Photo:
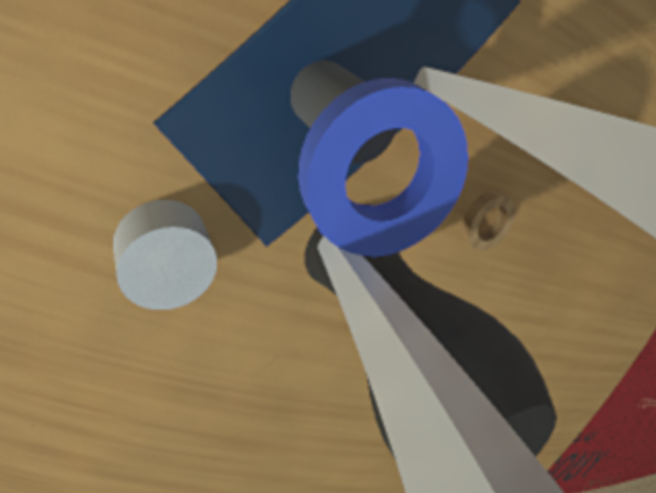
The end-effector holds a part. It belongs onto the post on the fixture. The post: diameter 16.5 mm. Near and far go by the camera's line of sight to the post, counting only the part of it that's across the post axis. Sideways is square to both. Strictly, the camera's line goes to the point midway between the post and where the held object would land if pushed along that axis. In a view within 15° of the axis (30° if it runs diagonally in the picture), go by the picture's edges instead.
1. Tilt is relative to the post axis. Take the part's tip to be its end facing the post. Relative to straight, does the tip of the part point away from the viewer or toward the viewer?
away
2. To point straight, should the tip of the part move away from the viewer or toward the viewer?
toward
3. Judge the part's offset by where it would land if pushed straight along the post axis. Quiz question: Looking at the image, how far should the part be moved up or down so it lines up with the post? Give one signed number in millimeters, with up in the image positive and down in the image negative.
+3.6 mm
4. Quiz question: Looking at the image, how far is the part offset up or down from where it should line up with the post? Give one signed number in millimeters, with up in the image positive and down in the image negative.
-3.6 mm
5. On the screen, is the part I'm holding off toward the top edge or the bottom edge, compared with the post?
bottom
